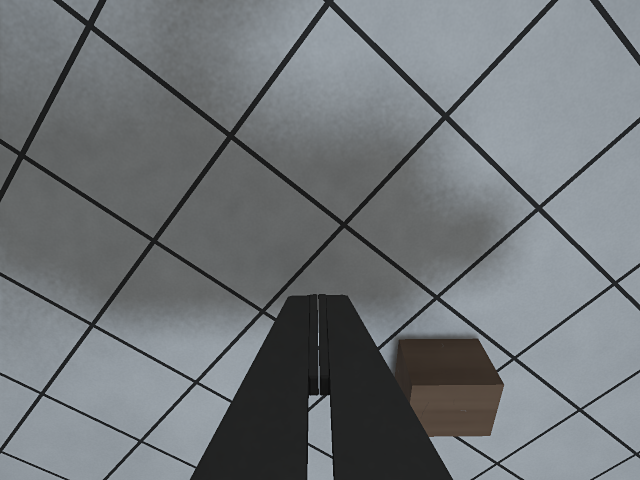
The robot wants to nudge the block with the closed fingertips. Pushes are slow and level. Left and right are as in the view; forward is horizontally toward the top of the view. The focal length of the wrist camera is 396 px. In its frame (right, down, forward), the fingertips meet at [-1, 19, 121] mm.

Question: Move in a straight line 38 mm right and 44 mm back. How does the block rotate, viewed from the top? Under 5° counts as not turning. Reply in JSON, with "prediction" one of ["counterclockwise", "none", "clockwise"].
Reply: {"prediction": "counterclockwise"}

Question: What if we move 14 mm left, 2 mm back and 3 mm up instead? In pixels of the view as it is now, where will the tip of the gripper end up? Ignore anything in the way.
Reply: [273, 314]

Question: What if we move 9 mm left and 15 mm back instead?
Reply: [288, 341]
